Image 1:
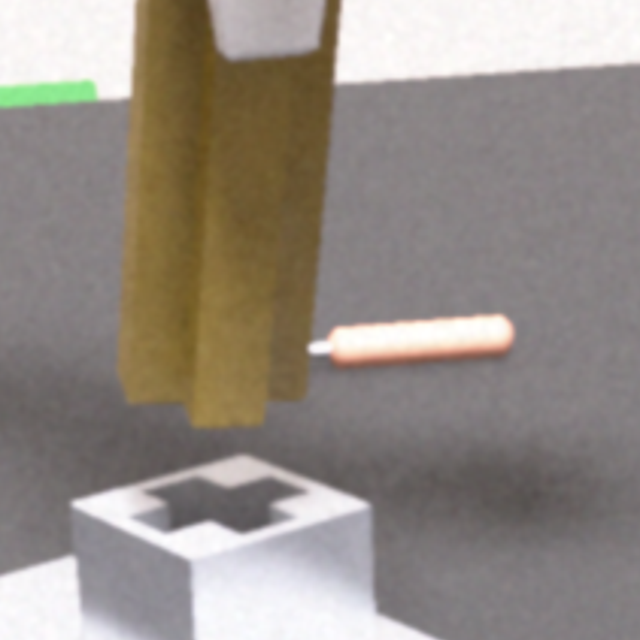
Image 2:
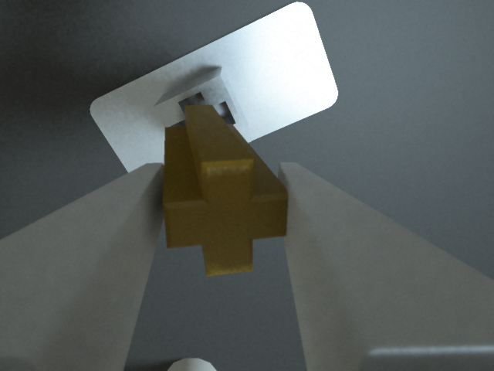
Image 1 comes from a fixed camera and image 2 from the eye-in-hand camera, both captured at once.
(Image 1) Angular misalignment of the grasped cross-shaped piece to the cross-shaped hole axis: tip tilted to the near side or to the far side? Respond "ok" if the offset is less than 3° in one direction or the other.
Far side

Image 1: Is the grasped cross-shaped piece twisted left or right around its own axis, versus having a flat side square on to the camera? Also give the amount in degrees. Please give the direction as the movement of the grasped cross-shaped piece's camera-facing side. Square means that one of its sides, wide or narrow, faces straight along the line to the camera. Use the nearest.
Right, 12°

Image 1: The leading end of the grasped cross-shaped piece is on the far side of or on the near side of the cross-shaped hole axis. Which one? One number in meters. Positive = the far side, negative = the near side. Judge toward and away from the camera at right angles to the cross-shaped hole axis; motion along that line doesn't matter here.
0.0001

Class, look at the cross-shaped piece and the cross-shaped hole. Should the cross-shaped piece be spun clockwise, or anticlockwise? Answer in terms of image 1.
anticlockwise

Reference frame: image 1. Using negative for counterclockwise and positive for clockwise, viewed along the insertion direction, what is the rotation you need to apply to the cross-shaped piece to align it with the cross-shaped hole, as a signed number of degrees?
-25°

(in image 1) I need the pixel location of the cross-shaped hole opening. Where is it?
(219, 504)

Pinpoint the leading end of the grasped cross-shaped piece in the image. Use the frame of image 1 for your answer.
(211, 390)

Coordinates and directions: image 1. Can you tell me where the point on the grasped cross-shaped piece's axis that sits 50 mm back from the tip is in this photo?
(229, 123)

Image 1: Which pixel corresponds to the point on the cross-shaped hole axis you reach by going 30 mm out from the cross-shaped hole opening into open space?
(209, 346)

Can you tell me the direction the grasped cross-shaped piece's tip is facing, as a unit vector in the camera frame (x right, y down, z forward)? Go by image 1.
[-0.06, 0.82, 0.57]

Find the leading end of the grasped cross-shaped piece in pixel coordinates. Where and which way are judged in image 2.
(199, 138)

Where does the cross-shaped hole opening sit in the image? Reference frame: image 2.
(203, 124)

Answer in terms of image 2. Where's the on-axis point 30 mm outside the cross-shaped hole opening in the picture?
(198, 143)

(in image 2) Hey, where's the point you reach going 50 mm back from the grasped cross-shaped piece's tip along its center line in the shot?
(211, 170)

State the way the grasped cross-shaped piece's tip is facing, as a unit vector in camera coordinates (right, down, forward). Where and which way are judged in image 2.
[-0.20, -0.34, 0.92]

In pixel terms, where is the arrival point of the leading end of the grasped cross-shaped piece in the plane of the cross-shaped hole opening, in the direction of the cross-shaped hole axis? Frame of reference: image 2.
(203, 125)

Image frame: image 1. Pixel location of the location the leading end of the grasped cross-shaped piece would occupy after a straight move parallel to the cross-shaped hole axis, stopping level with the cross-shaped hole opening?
(217, 504)

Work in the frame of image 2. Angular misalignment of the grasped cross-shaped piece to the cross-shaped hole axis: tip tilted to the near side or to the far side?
Far side

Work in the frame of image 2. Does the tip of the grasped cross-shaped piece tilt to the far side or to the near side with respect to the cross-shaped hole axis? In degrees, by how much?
Far side, 8°
